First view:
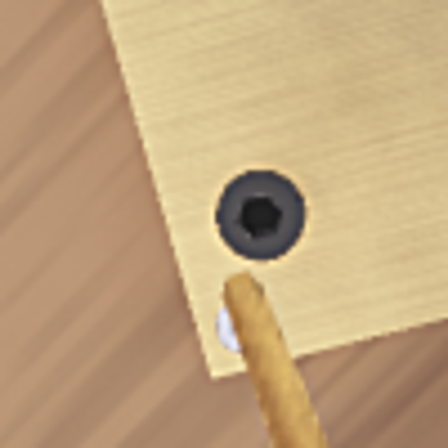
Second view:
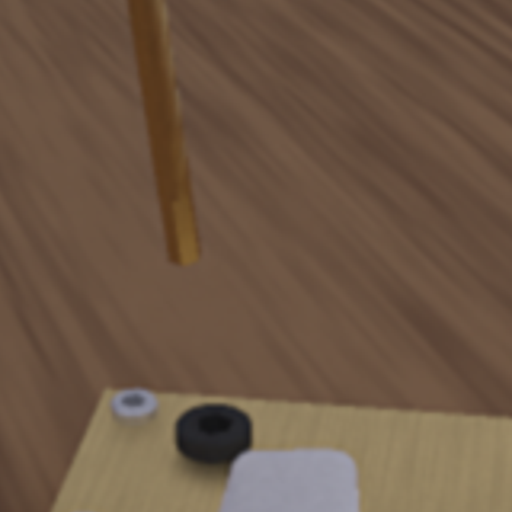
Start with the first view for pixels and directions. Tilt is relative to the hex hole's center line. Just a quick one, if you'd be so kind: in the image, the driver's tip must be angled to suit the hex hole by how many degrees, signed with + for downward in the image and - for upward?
+2°
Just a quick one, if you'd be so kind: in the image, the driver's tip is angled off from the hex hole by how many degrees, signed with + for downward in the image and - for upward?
-2°
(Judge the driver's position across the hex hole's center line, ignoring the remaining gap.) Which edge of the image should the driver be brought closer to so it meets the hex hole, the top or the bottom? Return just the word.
top
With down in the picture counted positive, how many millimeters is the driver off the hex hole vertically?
4 mm
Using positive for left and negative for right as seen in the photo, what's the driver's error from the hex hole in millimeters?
+1 mm
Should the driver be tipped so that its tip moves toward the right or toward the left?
Its tip should move toward the right.
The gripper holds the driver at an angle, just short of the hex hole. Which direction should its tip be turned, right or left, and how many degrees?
Right, 7 degrees
